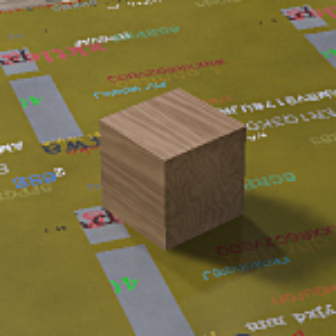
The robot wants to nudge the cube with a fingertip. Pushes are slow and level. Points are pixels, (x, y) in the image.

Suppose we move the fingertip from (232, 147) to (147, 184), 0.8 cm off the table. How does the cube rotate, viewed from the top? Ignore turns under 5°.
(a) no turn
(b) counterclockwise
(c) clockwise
b

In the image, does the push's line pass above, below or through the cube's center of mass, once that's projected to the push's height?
Above it

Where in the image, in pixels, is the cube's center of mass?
(172, 167)

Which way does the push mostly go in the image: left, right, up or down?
left
